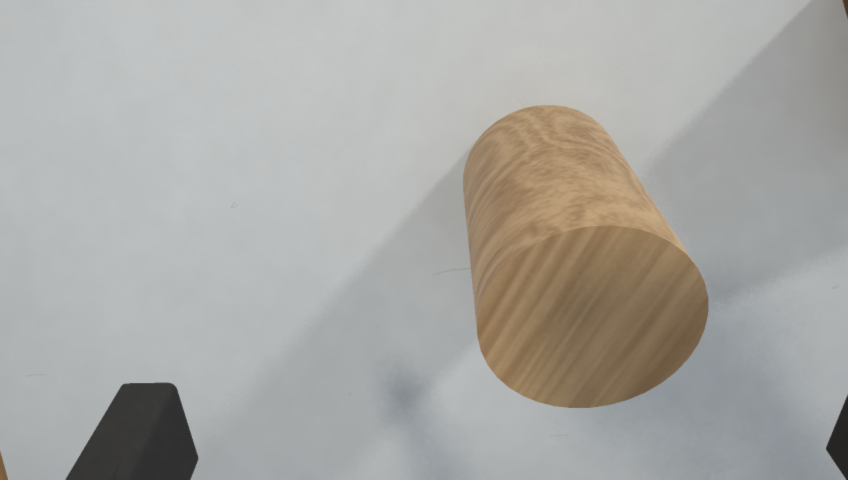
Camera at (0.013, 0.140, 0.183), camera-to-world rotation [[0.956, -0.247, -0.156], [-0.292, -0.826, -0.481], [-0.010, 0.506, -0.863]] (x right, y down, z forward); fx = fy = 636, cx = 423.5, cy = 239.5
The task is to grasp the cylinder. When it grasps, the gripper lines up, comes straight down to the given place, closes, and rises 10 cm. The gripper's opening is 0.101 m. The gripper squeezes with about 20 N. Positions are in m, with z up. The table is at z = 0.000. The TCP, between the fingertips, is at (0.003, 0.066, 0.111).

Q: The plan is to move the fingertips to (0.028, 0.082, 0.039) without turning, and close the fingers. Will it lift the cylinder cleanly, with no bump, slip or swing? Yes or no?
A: No

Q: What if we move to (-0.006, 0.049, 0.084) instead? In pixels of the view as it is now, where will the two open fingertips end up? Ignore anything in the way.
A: (229, 387) and (715, 378)

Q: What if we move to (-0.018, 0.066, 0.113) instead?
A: (65, 459) and (702, 448)
